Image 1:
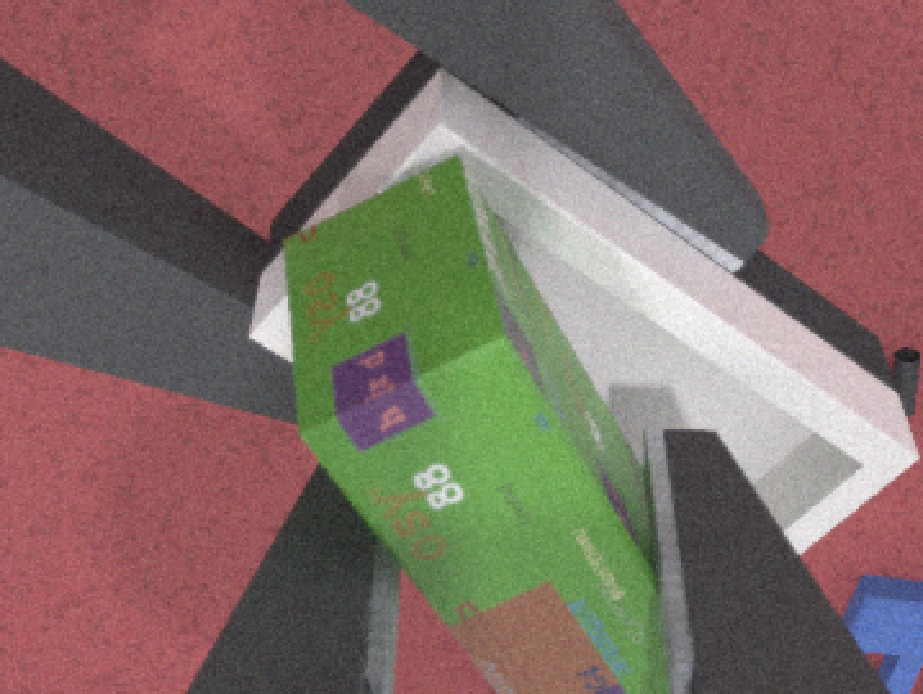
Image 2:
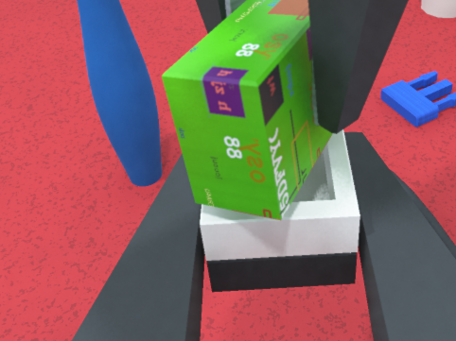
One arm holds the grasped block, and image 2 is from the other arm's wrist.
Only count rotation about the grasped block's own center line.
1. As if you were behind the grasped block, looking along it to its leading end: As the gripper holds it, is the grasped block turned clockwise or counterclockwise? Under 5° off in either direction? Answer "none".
counterclockwise
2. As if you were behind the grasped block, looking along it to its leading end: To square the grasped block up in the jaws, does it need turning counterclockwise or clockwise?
clockwise
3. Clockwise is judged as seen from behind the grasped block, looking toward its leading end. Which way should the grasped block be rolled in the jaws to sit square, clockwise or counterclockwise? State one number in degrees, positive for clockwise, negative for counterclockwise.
24
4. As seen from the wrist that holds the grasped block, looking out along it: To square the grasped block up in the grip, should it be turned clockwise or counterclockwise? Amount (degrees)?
24° clockwise
